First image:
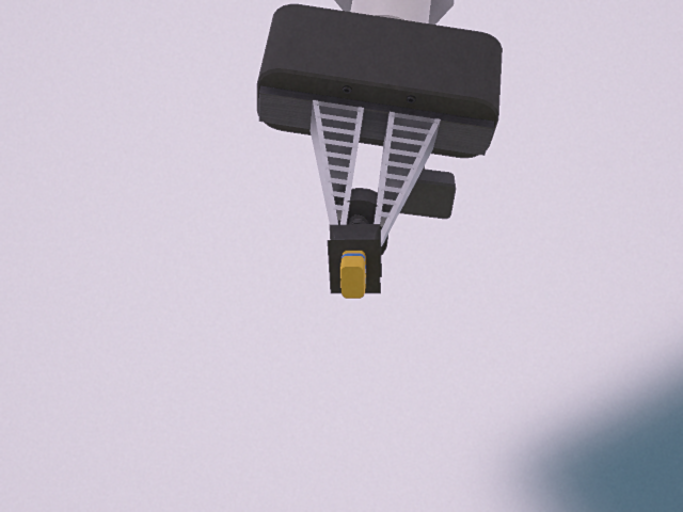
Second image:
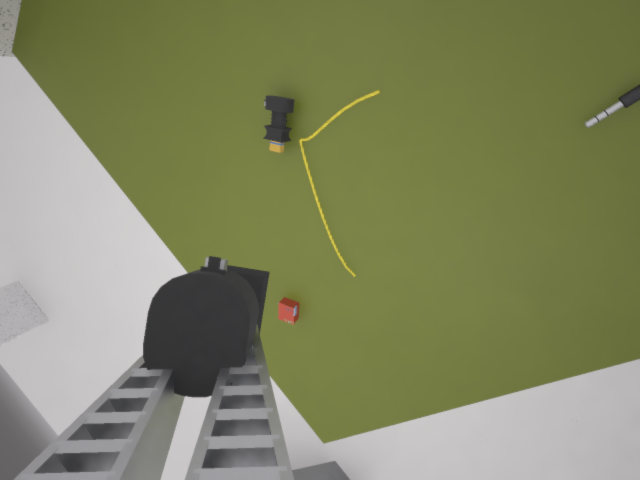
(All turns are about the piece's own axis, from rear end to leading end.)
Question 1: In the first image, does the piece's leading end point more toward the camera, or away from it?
toward
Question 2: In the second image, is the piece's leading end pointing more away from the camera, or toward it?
away
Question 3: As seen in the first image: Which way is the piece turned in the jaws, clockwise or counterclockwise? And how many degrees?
10° counterclockwise
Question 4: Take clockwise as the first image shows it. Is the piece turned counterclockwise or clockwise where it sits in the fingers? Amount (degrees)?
10° counterclockwise
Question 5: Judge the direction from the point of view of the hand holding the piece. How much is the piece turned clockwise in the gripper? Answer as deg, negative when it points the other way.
+10
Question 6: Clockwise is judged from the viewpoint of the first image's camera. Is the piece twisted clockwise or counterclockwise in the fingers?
counterclockwise
